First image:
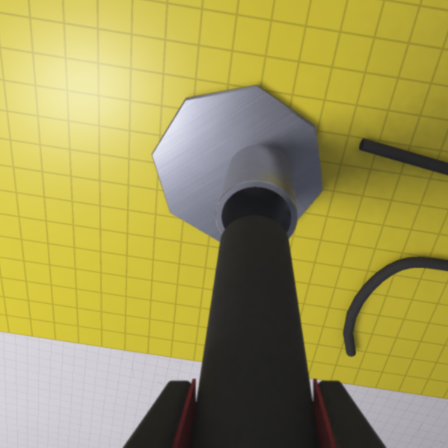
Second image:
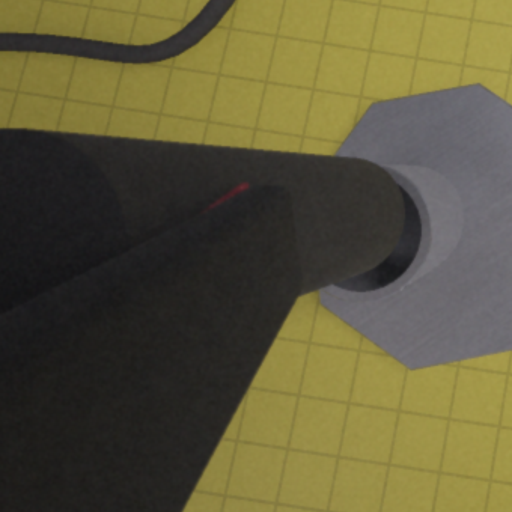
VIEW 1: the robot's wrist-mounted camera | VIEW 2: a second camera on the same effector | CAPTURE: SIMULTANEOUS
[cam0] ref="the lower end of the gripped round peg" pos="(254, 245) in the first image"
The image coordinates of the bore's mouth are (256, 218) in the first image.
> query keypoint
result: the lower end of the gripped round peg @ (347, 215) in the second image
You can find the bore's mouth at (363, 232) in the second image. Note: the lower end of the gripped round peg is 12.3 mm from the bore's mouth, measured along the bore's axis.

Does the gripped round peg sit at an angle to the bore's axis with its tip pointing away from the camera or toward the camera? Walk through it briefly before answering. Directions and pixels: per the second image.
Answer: If it were straight, the gripped round peg would be seen about 20° from end-on
It's seen about 22° from end-on
Its rear end leans 22 - 20 = 2° away from the camera, so its tip points toward the camera
=> toward

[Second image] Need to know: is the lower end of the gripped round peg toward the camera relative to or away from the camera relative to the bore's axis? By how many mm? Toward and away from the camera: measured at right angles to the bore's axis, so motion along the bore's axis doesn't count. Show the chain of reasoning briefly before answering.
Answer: The second image: tip at (347, 215), bore at (363, 232)
The first image: tip at (254, 245), bore at (256, 218)
Let g be the gap along the axis, d the offset away from the second image's camera, and s the offset downward in the second image
s ≈ -4.7 mm
In the second image it looks 2.6 mm out along the axis: 0.32 g + 0.95 d + 0.04 s = 2.6
In the first image it looks 10.5 mm out along the axis: 0.51 g - 0.26 d - 0.82 s = 10.5
Solving: g = 12.4 mm, d = -1.2 mm
=> toward, 1.2 mm
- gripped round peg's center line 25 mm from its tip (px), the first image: (254, 291)
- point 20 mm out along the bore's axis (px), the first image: (253, 246)
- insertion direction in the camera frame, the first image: [0.05, -0.38, 0.92]
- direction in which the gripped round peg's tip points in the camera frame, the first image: [0.00, -0.40, 0.92]
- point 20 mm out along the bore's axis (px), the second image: (332, 241)
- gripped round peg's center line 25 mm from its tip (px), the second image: (293, 223)
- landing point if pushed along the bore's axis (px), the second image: (365, 212)
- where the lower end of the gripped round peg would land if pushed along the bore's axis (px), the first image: (255, 228)
